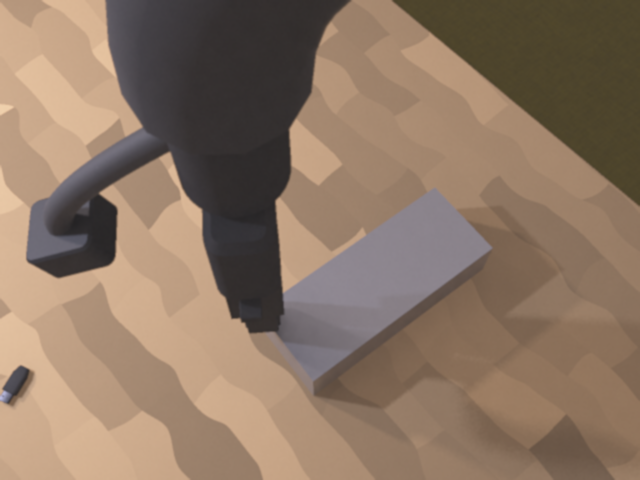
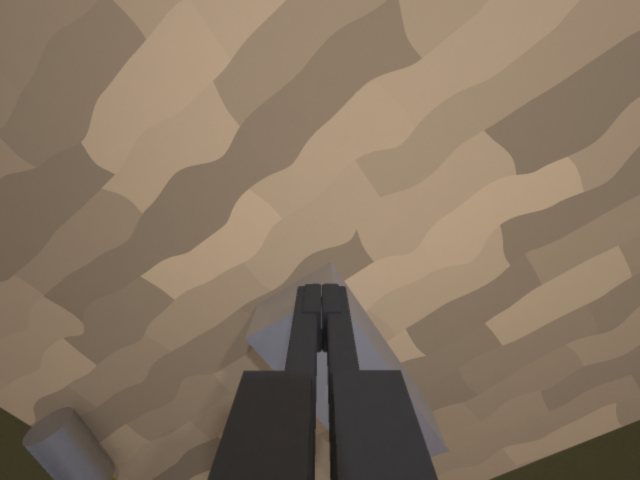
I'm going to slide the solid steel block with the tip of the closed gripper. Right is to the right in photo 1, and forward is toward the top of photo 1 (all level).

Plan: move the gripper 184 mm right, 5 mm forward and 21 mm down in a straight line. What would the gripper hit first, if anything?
The solid steel block
